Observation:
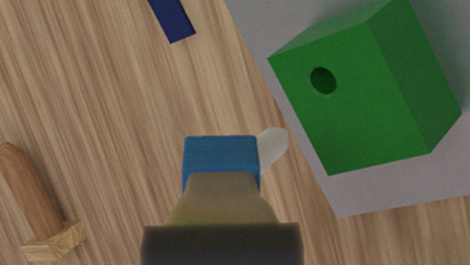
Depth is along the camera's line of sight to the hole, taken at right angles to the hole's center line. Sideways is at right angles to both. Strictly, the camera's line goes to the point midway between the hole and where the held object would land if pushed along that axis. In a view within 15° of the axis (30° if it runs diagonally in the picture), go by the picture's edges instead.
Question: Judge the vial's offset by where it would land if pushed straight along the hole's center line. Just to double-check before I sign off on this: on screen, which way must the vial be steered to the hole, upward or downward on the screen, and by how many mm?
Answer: Upward, 4.0 mm

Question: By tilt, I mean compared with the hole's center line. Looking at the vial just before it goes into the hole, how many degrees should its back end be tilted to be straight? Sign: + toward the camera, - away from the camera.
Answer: -14.7°

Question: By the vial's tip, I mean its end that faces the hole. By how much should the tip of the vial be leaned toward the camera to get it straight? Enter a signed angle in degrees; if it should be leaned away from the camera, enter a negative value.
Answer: 14.7°
